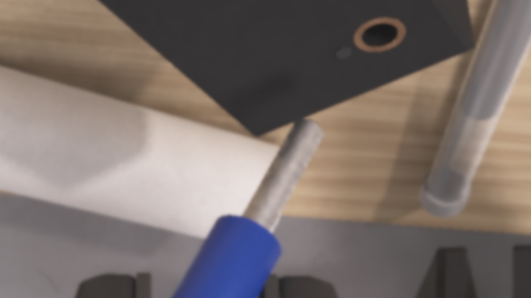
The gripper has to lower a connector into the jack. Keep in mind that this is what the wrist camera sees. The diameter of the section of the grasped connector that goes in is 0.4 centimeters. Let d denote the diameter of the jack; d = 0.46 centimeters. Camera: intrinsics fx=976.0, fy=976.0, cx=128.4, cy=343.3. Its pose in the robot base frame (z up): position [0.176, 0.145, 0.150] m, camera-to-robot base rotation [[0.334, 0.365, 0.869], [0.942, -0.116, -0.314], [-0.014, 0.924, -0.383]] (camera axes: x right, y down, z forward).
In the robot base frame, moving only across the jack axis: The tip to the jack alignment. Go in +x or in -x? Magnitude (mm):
+x, 0.6 mm
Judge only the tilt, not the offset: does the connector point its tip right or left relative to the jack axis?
Right
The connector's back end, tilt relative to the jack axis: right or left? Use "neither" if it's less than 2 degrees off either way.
Left
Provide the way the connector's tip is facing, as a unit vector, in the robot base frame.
[0.15, 0.44, -0.89]
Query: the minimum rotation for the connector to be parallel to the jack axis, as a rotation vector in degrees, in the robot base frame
[-26, 9, 0]
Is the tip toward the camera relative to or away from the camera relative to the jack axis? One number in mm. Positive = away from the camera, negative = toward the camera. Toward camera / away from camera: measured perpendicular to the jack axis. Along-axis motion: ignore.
0.2
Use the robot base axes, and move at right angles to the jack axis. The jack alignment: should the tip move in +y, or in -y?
+y
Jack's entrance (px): x=379, y=35
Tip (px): x=310, y=126
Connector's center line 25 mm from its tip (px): x=221, y=284
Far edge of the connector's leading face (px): x=310, y=133
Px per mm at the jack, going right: 8.1
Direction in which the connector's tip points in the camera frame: [0.48, -0.81, 0.33]
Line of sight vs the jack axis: 51 degrees
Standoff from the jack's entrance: 12.2 mm
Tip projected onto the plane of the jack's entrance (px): x=304, y=47
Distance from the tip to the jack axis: 9.5 mm
